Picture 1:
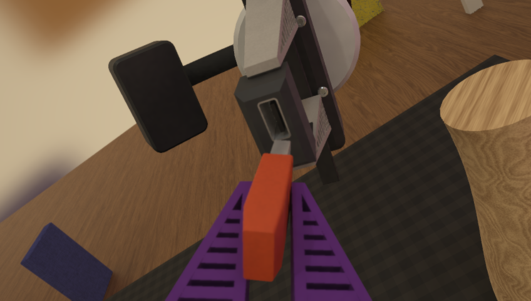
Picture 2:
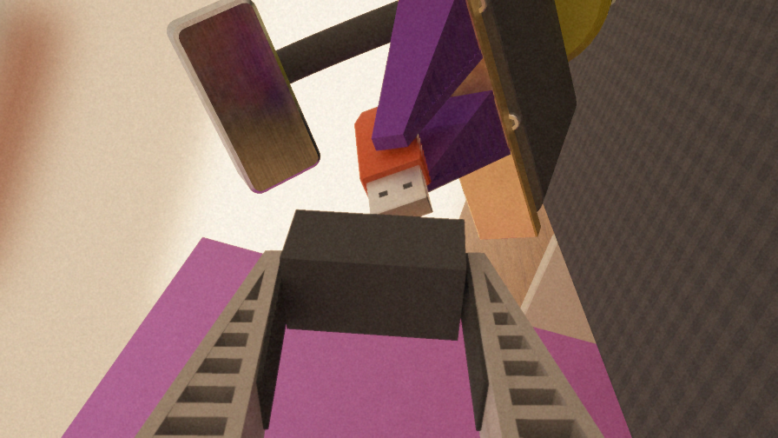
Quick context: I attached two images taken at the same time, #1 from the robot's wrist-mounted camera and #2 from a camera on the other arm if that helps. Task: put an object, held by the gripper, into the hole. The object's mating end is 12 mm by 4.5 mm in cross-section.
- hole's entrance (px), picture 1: [274, 120]
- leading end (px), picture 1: [282, 160]
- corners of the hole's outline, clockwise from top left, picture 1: [258, 104], [275, 99], [289, 135], [273, 140]
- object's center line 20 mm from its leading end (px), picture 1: [273, 194]
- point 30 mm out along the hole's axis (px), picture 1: [266, 180]
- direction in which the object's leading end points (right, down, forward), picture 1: [0.14, -0.38, 0.92]
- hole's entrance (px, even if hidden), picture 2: [358, 243]
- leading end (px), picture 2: [401, 214]
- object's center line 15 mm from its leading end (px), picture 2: [394, 174]
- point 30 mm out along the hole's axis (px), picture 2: [373, 160]
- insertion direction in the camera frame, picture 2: [-0.08, 0.59, -0.81]
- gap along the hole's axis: 10.5 mm
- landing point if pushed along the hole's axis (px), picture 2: [398, 247]
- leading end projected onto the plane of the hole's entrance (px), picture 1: [283, 141]
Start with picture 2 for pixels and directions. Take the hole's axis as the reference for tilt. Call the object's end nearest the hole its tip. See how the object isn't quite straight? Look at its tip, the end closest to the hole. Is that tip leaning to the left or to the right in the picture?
Right
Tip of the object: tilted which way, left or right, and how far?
9° to the right
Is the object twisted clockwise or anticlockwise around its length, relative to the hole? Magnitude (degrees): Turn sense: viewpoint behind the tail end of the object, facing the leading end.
21° clockwise
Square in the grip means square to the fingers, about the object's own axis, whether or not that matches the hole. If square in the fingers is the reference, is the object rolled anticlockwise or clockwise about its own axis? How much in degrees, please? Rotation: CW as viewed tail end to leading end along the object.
0°
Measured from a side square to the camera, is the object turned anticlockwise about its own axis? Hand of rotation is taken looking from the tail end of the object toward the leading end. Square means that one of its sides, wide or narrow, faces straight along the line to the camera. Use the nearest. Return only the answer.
no
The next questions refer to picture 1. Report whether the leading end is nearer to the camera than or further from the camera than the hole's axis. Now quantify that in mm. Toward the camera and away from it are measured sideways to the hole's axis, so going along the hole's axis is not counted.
6.7 mm further
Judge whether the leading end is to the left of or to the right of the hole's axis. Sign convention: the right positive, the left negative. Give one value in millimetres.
+3.4
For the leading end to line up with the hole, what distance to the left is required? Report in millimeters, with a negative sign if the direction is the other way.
+3.4
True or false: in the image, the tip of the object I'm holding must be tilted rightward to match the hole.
False
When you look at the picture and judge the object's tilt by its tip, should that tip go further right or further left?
The tip should go further left.
